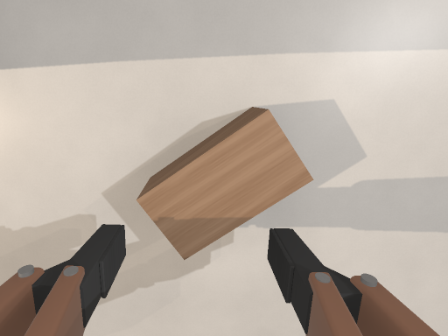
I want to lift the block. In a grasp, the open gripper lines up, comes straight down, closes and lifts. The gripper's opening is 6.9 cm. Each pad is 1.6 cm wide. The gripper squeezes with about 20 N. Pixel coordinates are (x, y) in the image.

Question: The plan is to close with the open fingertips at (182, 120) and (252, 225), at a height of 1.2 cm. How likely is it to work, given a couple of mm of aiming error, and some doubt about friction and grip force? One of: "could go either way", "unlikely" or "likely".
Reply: likely
